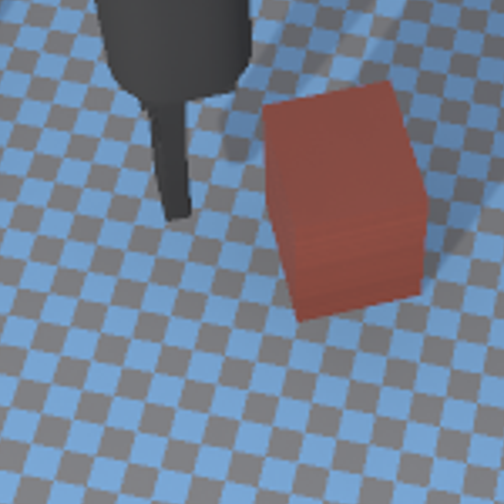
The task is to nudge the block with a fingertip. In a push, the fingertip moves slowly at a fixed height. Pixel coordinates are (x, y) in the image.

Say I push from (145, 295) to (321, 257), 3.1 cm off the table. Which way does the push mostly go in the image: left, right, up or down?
right

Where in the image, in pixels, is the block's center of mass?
(343, 202)

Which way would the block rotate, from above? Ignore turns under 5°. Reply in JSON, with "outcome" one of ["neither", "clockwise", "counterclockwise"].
{"outcome": "counterclockwise"}
